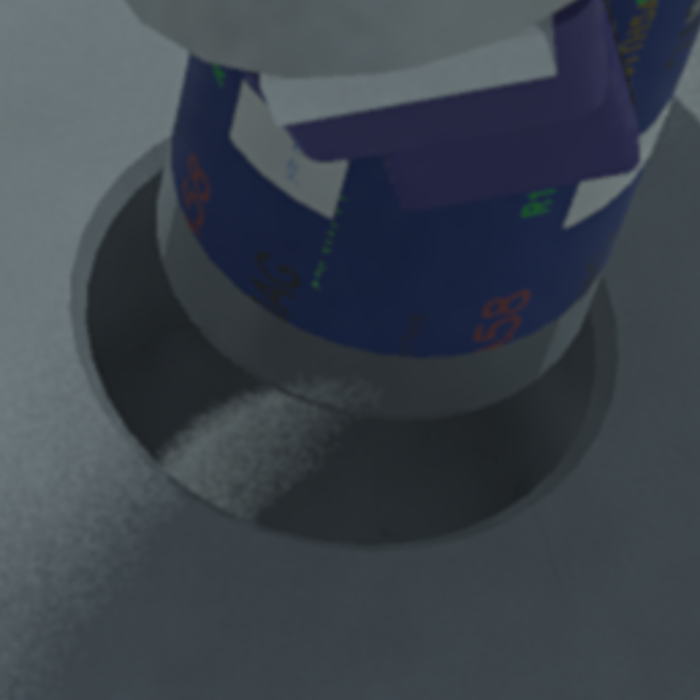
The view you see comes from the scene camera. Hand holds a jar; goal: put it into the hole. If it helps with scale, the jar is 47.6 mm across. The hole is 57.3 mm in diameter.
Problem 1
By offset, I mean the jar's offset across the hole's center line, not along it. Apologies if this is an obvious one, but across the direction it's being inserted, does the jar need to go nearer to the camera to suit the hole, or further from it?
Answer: nearer
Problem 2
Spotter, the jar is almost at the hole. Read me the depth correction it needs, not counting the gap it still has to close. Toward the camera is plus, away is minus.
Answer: +0.9 mm
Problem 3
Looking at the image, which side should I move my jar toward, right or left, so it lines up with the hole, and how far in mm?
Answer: Left, 0.8 mm
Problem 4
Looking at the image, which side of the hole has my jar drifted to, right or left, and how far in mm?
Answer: Right, 0.8 mm
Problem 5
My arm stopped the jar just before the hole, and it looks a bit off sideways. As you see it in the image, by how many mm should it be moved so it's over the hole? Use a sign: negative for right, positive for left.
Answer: +0.8 mm
